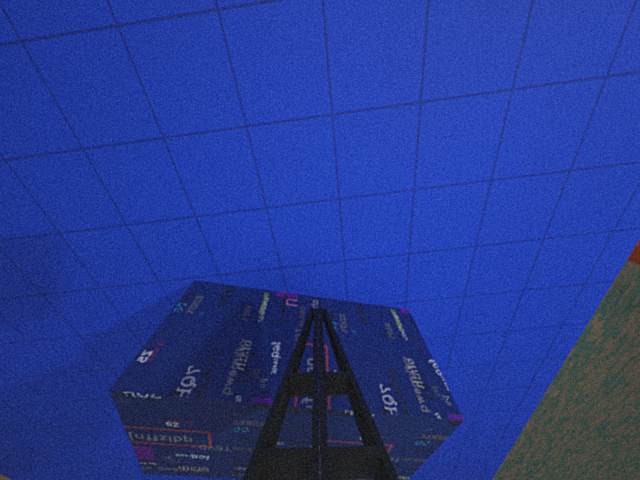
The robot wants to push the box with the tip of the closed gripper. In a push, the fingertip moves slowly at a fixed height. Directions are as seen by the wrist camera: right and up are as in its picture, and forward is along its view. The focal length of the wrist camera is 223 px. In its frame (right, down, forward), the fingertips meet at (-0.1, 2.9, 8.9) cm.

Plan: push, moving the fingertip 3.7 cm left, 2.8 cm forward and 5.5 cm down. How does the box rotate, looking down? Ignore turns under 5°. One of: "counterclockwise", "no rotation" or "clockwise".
counterclockwise
